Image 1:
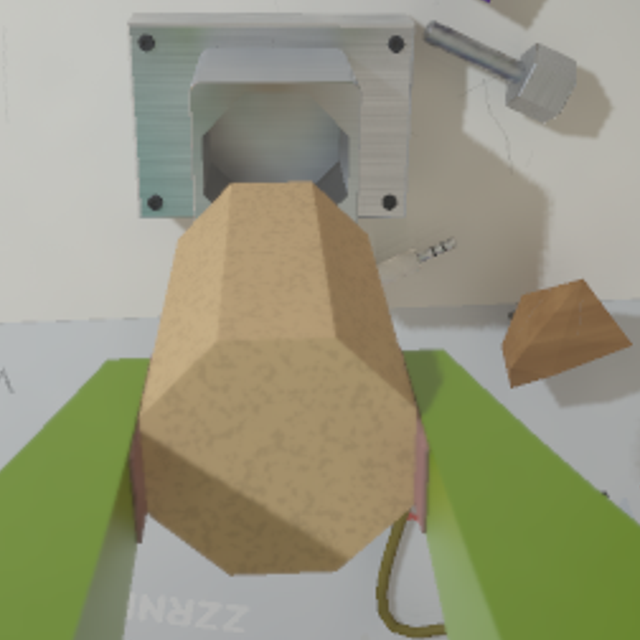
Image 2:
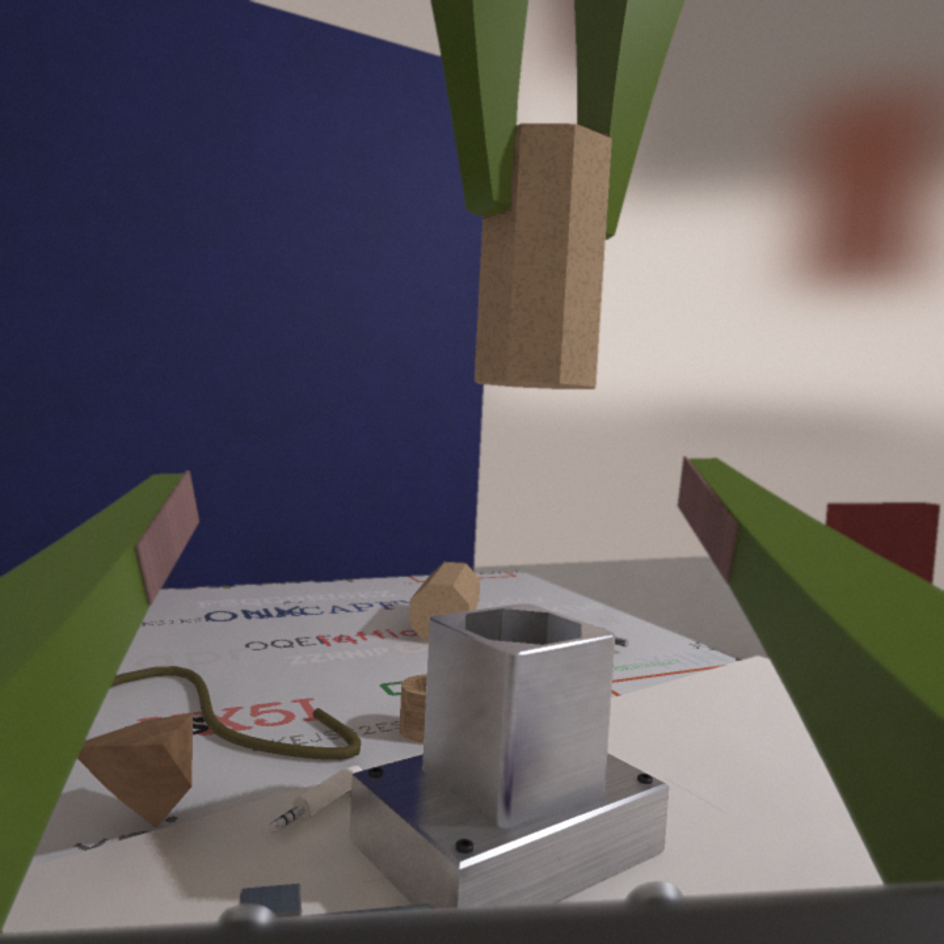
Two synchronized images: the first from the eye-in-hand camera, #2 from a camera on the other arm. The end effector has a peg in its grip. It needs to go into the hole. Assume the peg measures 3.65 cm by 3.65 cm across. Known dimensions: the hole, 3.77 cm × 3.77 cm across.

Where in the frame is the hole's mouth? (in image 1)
(276, 166)
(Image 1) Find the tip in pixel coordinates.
(274, 273)
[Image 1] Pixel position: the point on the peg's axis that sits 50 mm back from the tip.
(277, 389)
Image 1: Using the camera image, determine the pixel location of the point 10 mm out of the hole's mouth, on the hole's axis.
(276, 177)
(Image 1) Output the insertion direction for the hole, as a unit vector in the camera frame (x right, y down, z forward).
[-0.05, -0.43, 0.90]
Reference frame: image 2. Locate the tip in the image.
(535, 385)
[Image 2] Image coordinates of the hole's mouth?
(521, 625)
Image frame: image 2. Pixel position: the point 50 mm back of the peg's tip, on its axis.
(545, 221)
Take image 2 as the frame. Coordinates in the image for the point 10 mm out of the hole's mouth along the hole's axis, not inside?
(522, 593)
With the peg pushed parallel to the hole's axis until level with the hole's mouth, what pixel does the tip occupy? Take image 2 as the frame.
(521, 623)
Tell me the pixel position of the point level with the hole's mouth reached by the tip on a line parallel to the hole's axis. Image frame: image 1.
(271, 170)
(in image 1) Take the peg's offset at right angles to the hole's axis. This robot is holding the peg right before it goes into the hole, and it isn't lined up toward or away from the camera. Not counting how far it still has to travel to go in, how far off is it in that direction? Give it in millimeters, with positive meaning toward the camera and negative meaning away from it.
-1.1 mm
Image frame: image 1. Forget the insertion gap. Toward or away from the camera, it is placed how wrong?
Too far away from the camera
